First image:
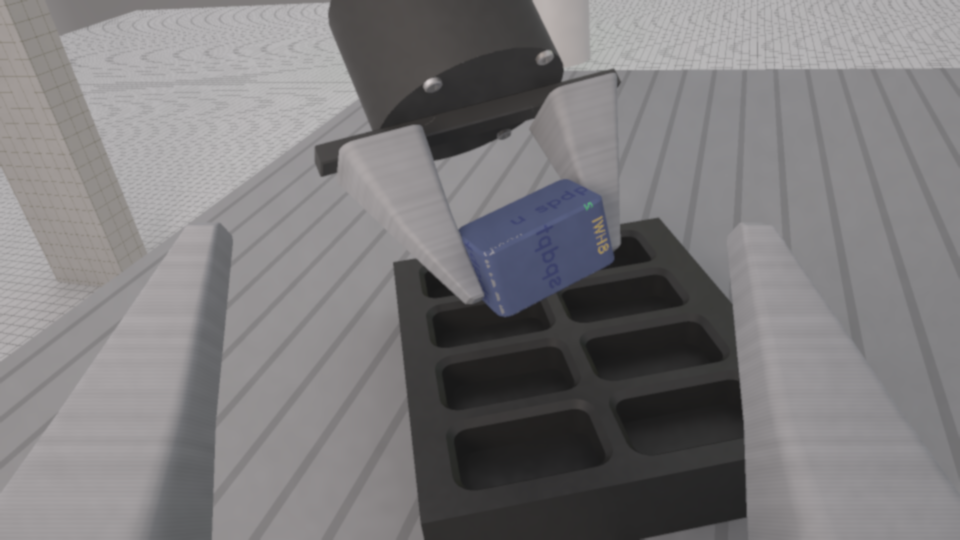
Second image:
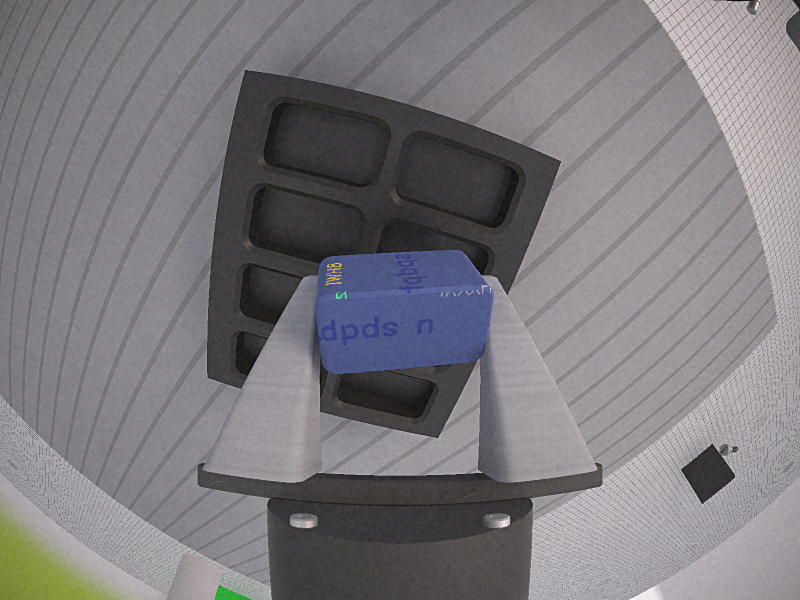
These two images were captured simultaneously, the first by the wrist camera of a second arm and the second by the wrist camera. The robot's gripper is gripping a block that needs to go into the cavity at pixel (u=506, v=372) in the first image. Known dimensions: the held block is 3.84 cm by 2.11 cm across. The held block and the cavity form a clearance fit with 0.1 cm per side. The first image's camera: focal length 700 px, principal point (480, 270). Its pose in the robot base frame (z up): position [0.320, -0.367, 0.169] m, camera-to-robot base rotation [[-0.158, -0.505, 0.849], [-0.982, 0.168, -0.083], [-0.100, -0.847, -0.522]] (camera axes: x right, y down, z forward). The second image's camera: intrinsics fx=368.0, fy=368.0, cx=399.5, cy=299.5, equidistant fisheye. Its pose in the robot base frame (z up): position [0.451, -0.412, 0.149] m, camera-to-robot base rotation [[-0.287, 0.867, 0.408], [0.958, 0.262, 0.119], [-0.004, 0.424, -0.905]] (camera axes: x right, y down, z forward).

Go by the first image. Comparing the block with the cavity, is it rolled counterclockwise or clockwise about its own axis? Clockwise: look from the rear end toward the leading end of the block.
Counterclockwise
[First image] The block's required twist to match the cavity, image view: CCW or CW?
CW
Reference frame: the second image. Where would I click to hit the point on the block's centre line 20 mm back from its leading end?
(406, 330)
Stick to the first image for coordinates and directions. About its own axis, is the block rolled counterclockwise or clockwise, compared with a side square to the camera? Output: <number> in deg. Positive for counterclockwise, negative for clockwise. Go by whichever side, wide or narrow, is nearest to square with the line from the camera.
22
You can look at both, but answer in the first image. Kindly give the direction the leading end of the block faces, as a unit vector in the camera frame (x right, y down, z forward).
[0.27, 0.82, 0.50]
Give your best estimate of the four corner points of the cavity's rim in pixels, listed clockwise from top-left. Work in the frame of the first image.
(439, 361), (558, 339), (577, 383), (447, 408)
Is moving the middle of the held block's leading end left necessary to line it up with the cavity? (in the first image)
Yes
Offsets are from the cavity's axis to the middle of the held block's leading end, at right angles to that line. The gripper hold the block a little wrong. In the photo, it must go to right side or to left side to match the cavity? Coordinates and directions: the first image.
Left side
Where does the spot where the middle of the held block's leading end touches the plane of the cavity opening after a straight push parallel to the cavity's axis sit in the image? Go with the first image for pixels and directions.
(549, 368)
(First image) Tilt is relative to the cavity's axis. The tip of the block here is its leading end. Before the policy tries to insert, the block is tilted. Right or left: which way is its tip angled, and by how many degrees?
Right, 10 degrees
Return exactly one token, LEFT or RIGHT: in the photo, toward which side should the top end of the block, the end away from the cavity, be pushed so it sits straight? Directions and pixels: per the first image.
RIGHT
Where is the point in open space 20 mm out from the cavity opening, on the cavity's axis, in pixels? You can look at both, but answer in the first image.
(500, 321)
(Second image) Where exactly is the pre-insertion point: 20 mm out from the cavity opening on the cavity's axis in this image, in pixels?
(435, 287)
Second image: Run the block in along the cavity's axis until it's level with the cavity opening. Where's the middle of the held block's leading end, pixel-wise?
(396, 249)
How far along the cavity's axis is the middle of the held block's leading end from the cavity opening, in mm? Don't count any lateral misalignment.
34.7 mm
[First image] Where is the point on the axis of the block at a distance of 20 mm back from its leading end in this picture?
(528, 217)
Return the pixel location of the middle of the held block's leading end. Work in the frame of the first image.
(544, 276)
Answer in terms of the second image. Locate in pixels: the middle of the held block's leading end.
(394, 288)
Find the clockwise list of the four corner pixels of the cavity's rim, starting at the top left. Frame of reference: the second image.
(385, 220), (493, 253), (471, 307), (368, 279)
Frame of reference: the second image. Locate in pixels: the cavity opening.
(430, 265)
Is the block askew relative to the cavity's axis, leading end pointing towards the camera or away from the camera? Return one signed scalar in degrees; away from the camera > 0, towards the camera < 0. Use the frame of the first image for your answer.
0
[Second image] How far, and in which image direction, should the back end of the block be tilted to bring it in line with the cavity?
8° to the left
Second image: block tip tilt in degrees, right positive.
-8
